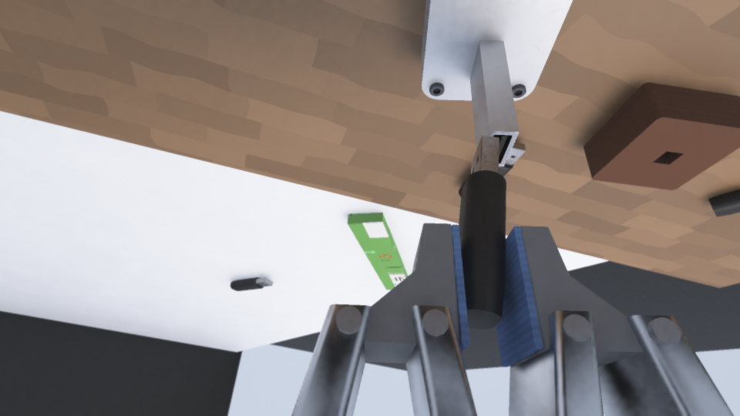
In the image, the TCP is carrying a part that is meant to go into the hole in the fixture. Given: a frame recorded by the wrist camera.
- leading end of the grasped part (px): (484,150)
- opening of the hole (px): (497,149)
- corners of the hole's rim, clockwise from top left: (493,134), (512,135), (500,163), (483,163)
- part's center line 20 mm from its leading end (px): (481,213)
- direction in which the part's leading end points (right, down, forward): [0.19, -0.84, 0.51]
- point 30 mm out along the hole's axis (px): (510,249)
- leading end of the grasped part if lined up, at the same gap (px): (498,156)
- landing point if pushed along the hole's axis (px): (484,144)
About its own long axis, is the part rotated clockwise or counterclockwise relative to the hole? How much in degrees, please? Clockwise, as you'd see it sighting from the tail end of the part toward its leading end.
2° clockwise
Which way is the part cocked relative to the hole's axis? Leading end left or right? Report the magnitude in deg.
7° right
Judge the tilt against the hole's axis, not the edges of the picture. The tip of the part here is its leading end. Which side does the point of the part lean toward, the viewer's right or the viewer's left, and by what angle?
The viewer's right, 7°
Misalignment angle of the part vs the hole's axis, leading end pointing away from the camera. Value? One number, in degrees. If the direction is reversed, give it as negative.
+3
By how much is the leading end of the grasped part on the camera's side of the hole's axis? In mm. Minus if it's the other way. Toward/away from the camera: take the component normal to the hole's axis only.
+3
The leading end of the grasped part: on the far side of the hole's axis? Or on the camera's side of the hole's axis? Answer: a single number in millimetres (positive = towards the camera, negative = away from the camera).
+3
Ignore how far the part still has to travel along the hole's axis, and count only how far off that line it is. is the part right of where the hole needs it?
no
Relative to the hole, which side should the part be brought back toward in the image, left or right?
Right
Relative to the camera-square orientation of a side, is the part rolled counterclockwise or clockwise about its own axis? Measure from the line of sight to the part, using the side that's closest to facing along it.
clockwise
